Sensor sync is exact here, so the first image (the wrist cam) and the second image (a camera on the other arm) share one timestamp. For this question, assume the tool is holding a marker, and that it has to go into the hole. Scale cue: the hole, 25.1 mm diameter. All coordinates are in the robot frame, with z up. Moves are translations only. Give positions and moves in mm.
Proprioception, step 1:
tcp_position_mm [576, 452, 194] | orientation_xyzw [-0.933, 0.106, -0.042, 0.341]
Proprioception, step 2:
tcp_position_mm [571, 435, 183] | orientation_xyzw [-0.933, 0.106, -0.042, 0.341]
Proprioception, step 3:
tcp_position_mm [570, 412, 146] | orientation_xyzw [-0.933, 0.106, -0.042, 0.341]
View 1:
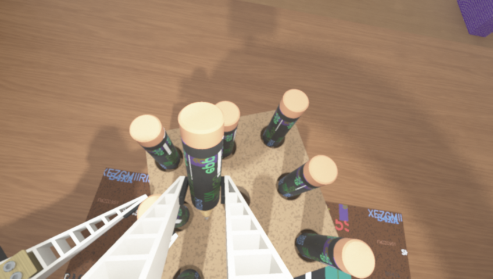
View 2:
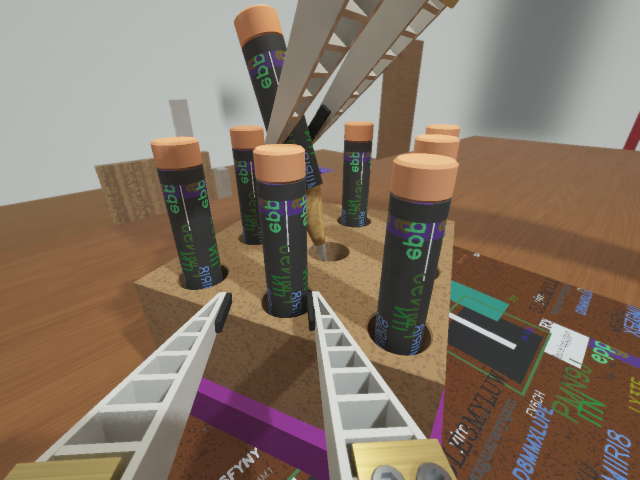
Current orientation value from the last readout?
[-0.933, 0.106, -0.042, 0.341]
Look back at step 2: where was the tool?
[571, 435, 183]
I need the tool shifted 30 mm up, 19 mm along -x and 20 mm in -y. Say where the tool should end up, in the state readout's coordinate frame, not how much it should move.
[551, 392, 176]
